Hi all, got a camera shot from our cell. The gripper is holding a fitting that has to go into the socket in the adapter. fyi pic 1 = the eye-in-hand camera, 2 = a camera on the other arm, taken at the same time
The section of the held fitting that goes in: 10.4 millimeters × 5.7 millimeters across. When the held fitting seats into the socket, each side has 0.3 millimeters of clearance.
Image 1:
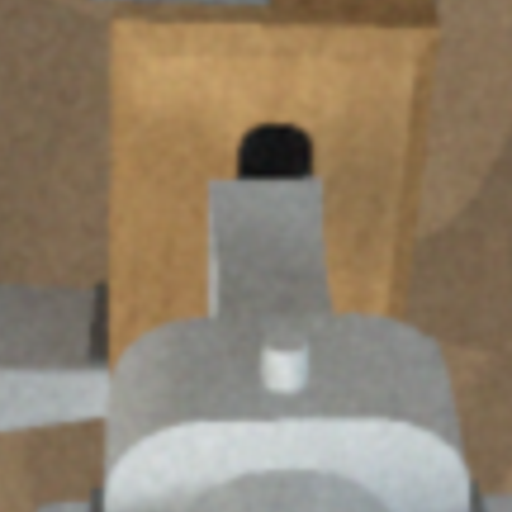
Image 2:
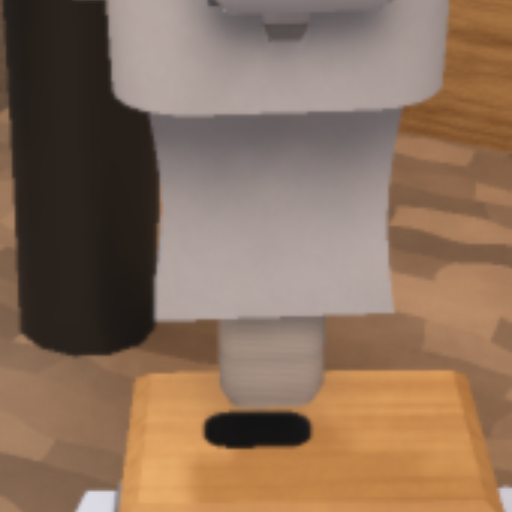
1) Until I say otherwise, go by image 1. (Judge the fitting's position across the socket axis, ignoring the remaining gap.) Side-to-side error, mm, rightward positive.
-2 mm
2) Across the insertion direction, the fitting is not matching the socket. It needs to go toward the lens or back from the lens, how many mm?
Toward the lens, 1 mm.
